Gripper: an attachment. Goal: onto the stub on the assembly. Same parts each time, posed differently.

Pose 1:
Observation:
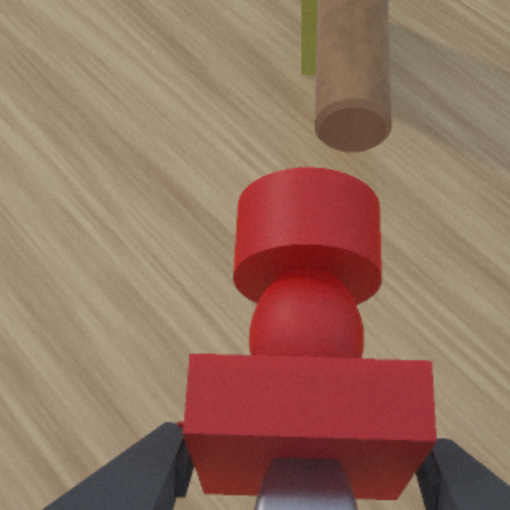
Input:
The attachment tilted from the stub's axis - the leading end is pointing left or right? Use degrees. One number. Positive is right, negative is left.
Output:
-0.8
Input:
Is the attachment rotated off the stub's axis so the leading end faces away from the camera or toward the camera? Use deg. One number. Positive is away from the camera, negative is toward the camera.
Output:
-3.4

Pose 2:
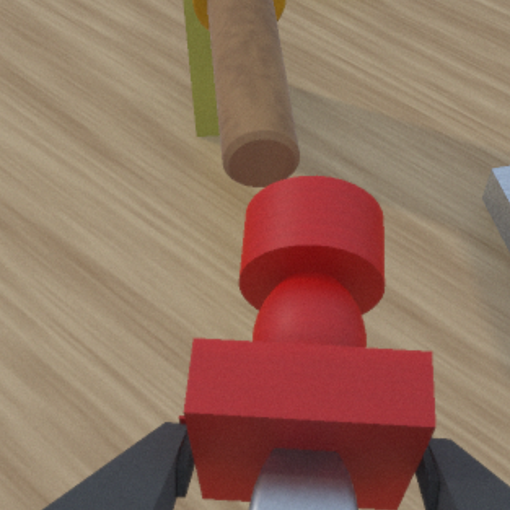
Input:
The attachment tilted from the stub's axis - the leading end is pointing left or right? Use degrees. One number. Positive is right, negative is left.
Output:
+9.8
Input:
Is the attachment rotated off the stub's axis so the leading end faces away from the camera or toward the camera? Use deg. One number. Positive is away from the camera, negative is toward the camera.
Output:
-2.3

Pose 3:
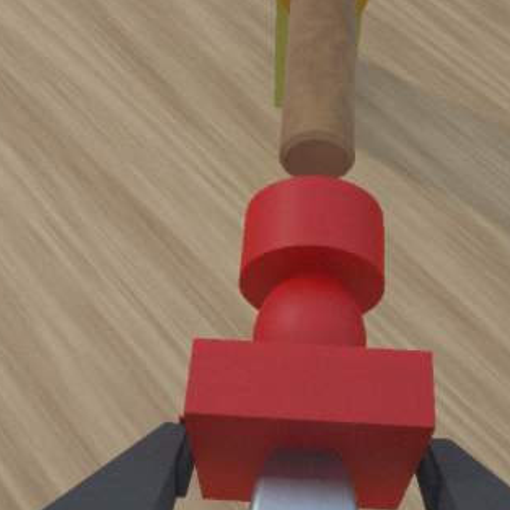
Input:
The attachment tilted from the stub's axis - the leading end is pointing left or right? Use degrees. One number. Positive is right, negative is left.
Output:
0.0
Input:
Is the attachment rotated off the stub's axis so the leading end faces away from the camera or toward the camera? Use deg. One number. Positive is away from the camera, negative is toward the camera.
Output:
0.0

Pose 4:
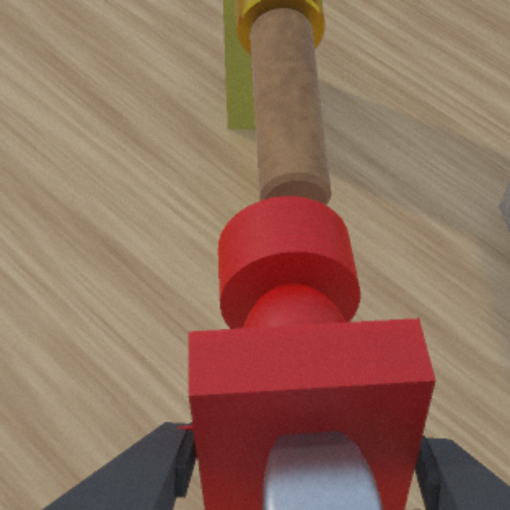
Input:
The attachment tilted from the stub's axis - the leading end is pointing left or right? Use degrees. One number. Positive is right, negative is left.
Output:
-1.9
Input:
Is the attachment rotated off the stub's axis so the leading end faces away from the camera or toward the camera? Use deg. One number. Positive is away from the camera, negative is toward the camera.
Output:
+11.4
